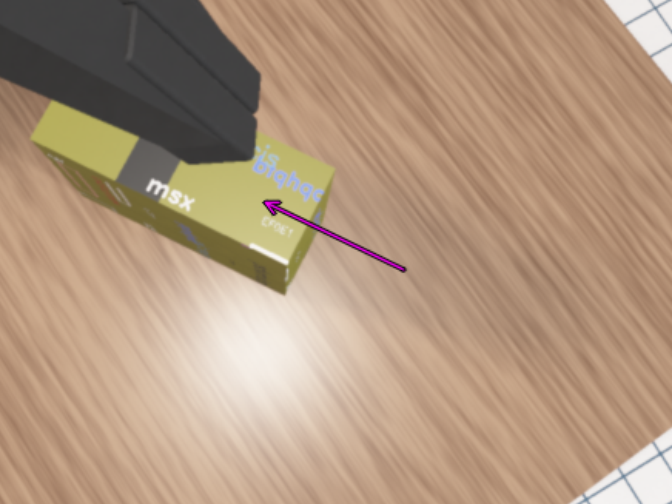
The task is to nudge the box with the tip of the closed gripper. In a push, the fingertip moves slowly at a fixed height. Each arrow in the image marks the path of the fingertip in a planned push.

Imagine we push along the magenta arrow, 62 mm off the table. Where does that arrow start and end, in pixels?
From [403, 269] to [265, 202]

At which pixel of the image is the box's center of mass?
[193, 184]

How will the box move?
It slides along with almost no turn.
